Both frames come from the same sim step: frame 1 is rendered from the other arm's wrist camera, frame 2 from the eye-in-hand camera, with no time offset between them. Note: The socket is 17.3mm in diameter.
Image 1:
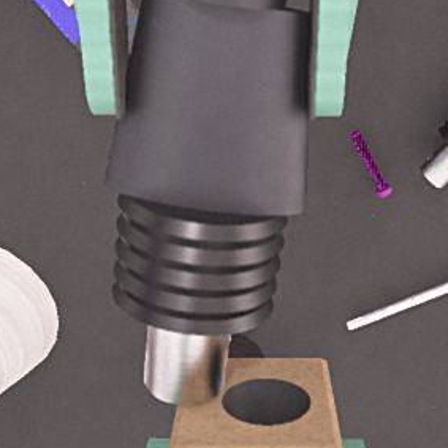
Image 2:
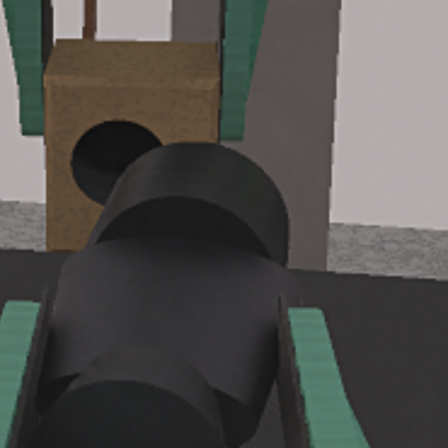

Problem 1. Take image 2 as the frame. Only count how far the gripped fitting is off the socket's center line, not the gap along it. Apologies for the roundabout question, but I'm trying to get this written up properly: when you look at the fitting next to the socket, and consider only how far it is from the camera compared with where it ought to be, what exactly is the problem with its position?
It's too far from the camera

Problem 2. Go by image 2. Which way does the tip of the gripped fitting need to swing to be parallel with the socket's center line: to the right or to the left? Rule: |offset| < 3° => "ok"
Left

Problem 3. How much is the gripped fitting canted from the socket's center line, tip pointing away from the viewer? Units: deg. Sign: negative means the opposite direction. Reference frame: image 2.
+4

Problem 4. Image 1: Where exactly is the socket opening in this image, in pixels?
[266, 400]

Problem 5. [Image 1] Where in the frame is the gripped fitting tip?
[183, 382]

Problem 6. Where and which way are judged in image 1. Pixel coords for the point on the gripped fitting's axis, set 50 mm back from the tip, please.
[213, 130]

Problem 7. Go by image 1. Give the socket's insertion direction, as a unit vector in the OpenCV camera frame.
[-0.01, 0.94, 0.35]

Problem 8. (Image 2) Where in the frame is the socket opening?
[119, 164]

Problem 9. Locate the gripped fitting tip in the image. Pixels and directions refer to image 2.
[209, 182]

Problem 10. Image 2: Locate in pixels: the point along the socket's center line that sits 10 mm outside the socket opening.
[116, 190]

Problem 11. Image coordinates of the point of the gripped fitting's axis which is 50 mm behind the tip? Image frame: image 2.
[169, 324]

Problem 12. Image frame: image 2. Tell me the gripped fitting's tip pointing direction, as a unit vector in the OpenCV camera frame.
[0.14, -0.26, 0.96]

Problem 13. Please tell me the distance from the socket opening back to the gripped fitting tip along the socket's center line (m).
0.0029 m

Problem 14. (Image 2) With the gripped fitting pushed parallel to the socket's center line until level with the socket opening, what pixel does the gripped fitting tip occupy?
[209, 175]

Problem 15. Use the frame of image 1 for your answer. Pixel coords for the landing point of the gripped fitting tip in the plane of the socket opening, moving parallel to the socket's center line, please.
[184, 395]

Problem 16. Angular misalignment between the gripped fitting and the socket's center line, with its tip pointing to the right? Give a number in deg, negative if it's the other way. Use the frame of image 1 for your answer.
-8

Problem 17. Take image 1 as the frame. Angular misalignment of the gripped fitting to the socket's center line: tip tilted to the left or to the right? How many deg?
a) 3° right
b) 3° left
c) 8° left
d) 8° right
c

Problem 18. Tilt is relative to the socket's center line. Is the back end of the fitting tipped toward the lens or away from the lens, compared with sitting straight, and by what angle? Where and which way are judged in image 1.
Toward the lens, 4°

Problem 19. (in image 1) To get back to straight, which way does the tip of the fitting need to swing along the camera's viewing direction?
Toward the camera
